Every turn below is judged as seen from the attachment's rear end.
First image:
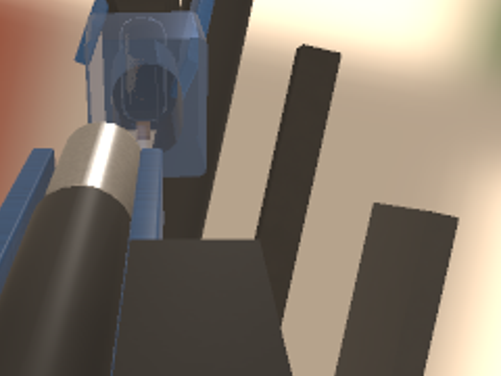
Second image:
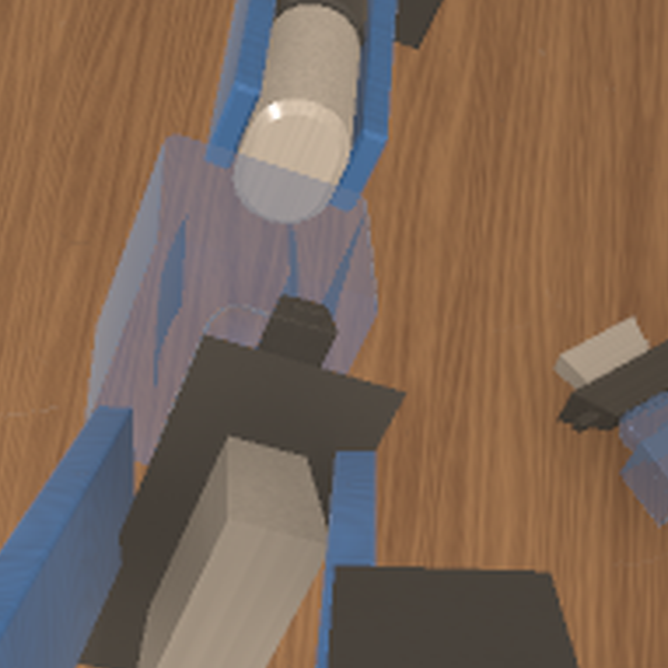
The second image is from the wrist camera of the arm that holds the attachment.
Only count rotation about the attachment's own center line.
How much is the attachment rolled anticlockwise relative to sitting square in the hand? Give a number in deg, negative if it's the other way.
-21

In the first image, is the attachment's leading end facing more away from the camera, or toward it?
Toward
